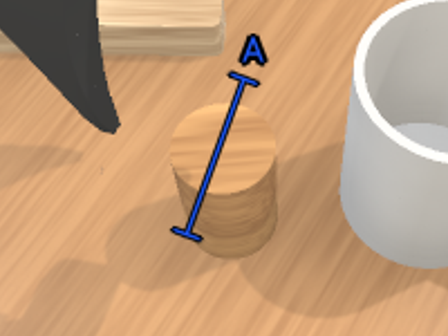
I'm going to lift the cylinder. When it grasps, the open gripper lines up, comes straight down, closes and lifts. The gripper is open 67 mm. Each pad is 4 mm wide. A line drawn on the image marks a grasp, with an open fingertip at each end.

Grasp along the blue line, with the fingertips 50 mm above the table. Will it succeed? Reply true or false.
true
